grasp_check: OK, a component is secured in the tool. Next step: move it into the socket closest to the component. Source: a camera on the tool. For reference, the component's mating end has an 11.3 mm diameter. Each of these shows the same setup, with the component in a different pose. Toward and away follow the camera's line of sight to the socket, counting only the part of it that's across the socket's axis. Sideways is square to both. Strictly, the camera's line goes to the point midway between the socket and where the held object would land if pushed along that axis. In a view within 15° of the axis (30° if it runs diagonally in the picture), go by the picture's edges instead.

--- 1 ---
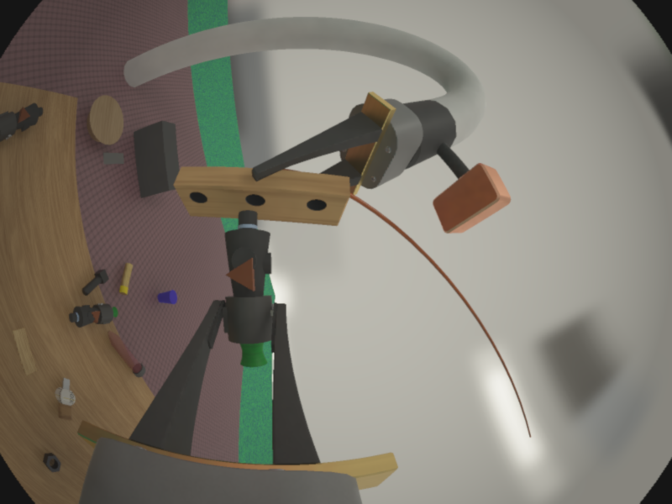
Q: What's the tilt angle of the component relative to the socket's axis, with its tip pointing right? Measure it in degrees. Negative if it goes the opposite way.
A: -9
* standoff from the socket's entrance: 9.0 mm

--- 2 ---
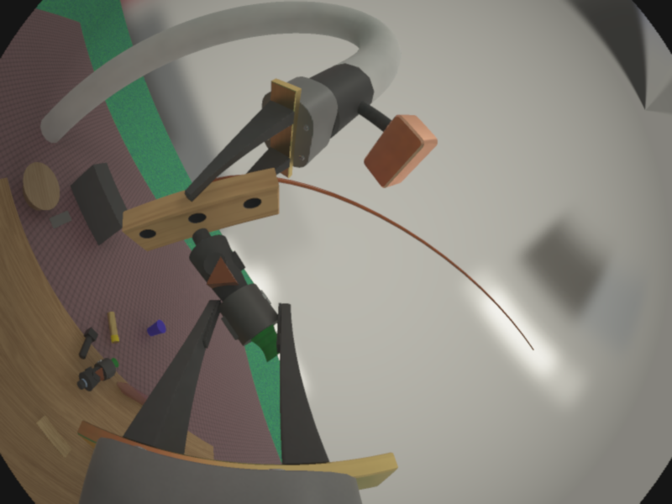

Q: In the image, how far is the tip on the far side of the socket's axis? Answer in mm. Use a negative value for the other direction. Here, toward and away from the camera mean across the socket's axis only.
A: 2.3

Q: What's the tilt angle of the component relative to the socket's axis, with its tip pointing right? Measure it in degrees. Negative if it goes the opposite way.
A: -19
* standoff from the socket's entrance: 10.0 mm
